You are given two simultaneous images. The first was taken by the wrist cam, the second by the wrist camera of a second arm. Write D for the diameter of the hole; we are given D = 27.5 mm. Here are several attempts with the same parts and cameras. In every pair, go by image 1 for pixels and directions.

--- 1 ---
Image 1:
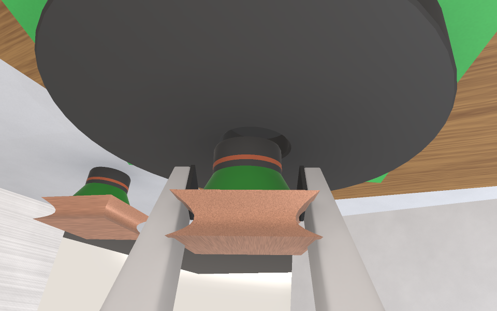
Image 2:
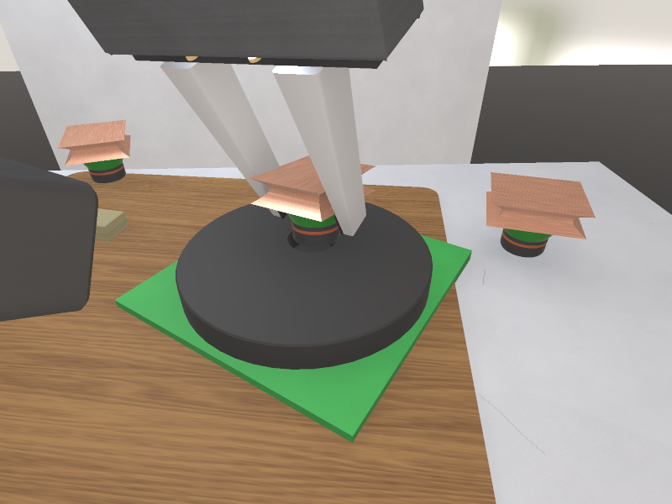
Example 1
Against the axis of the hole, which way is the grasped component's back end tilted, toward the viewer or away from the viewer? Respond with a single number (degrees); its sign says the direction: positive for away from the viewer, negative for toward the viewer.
+6
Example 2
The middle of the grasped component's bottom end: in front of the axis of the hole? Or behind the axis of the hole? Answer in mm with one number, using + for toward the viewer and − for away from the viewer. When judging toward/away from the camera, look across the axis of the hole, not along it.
0
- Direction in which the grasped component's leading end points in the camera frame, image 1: [0.01, -0.93, 0.37]

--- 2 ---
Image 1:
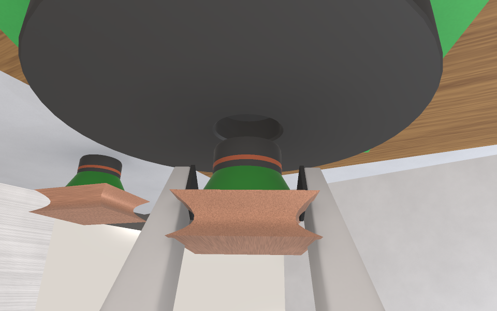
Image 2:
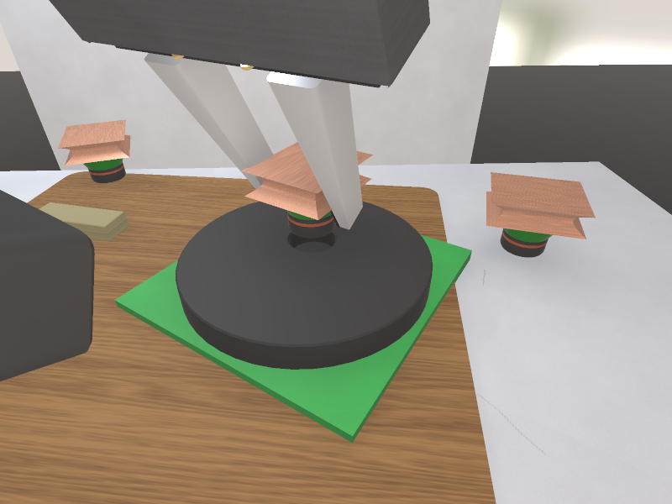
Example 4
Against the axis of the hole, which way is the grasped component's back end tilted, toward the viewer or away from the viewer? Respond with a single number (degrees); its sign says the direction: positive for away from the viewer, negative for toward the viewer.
0
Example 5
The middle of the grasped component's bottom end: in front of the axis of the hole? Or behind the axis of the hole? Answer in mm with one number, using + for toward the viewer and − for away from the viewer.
0
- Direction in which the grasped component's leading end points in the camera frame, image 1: [0.01, -0.93, 0.37]

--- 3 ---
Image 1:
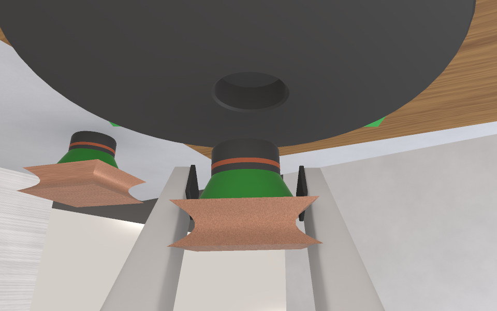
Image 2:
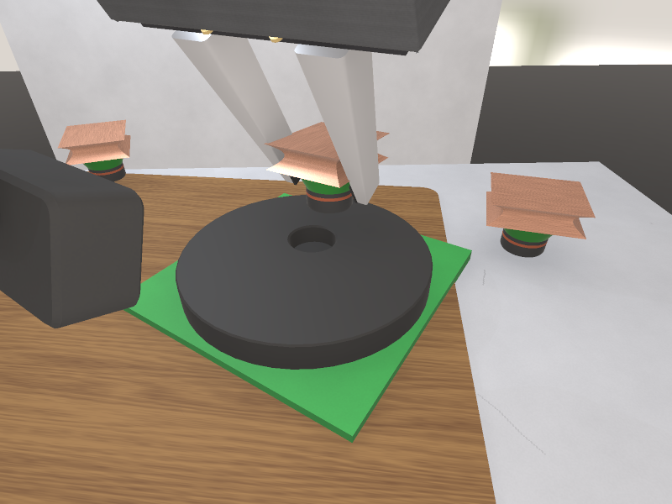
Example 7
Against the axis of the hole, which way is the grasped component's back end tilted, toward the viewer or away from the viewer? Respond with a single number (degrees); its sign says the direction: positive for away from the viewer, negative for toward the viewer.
+3
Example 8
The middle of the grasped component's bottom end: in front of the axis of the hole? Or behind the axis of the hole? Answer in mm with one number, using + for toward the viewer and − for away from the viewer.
-16
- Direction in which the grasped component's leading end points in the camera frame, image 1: [-0.02, -0.96, 0.30]

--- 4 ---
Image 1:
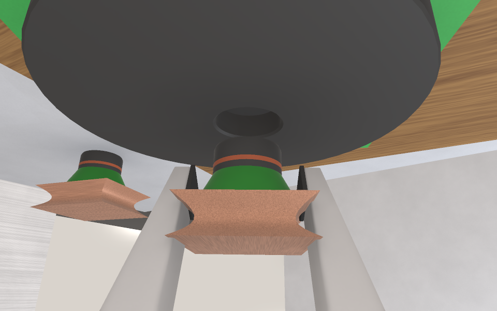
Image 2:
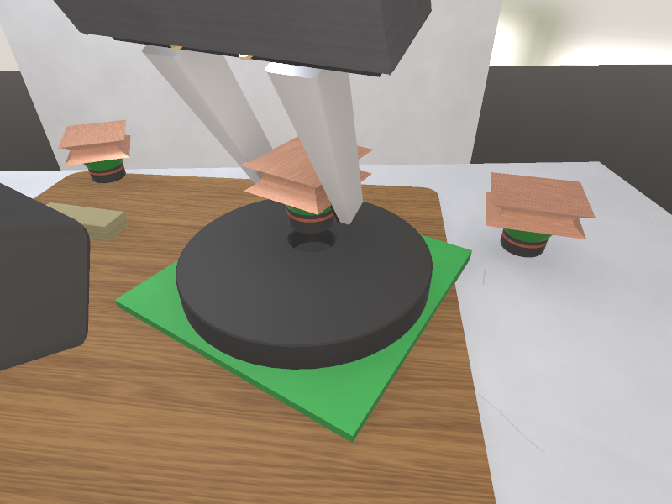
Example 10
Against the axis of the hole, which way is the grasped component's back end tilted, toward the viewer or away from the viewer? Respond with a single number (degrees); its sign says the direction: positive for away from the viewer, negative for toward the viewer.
0
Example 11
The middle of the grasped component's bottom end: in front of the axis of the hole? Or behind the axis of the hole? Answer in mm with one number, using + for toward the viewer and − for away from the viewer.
0
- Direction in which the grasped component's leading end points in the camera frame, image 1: [0.01, -0.93, 0.37]

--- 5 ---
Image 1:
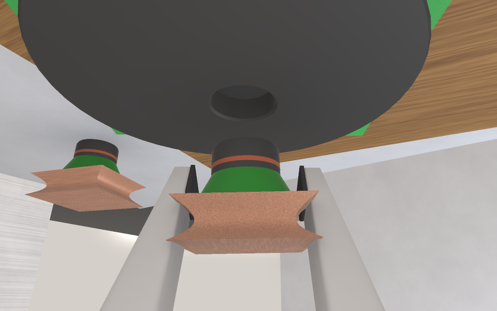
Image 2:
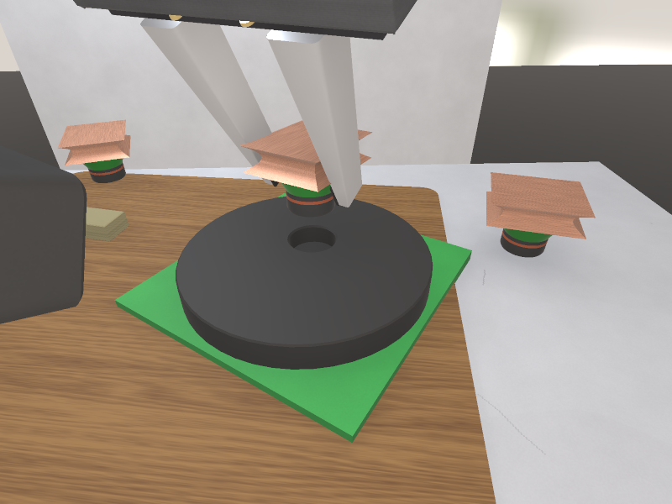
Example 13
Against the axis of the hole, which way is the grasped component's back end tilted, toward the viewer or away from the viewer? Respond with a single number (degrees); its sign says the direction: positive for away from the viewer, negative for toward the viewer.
+2
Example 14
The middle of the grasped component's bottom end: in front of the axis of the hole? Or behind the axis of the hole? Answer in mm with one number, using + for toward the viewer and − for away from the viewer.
-2
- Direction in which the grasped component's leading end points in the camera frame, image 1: [-0.02, -0.94, 0.35]

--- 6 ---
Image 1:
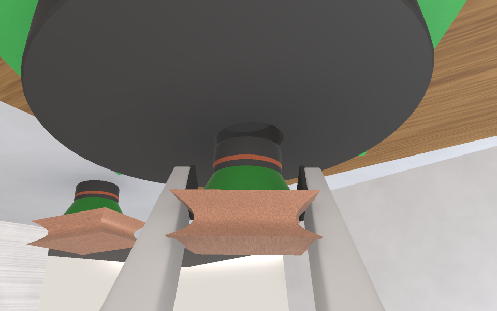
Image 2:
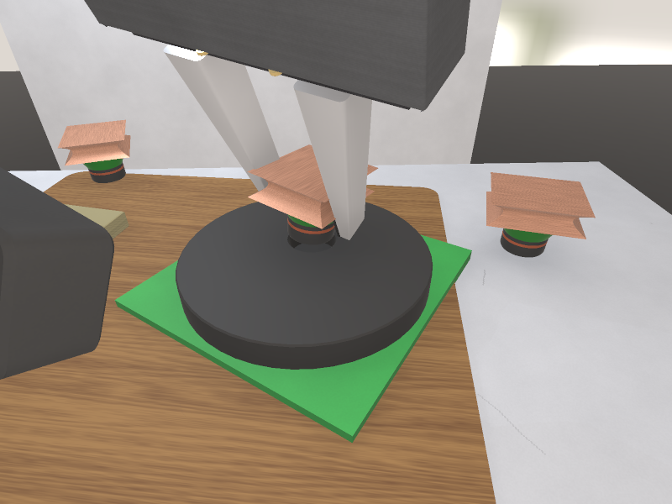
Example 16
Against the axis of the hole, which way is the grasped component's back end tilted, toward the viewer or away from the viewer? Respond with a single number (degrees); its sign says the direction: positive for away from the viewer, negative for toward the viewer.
+3
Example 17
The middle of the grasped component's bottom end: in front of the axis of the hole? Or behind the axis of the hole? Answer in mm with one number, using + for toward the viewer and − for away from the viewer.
+3
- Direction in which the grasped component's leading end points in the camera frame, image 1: [0.01, -0.93, 0.37]
